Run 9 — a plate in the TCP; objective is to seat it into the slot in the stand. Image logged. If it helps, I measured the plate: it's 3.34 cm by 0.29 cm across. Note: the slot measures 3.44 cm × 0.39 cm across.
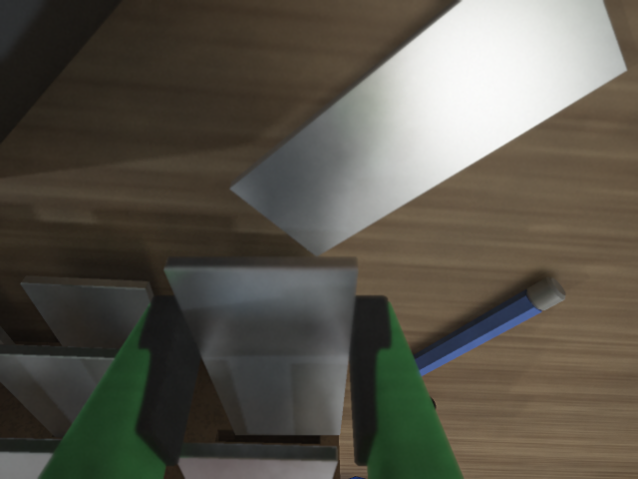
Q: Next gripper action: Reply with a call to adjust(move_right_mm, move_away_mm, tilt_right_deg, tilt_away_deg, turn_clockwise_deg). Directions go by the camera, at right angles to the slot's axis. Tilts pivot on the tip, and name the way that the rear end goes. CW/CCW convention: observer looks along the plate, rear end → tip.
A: adjust(-6.3, 0.3, 4, 2, 0)
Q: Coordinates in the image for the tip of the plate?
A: [288, 430]
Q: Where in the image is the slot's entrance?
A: [268, 436]
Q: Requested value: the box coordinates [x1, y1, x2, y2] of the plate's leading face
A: [235, 425, 340, 435]
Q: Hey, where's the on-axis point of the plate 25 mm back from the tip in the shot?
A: [283, 399]
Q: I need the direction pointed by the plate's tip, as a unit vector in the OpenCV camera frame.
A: [0.00, 0.69, 0.73]
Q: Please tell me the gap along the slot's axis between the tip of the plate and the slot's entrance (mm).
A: 5.6
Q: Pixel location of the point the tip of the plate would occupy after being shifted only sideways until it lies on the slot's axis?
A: [268, 430]
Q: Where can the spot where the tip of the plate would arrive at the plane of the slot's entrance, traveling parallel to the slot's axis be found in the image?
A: [287, 437]
